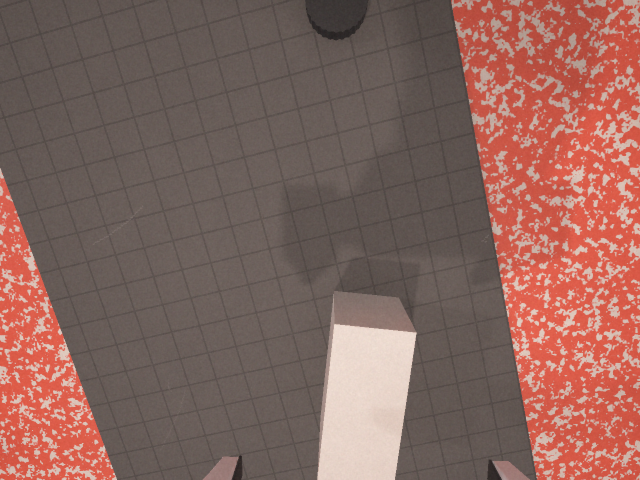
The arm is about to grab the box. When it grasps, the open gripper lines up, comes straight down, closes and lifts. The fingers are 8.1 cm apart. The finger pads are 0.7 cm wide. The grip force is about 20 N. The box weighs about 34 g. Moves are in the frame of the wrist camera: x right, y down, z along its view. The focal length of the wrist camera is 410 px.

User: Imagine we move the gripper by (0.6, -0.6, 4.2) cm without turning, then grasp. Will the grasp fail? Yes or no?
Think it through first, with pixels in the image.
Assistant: Open fingertips: (274, 397) and (461, 399)
Their height above the table: 5.5 cm
Way in: clear.
Between the pads: nothing. They close 0.6 cm short of it.
Answer: Yes
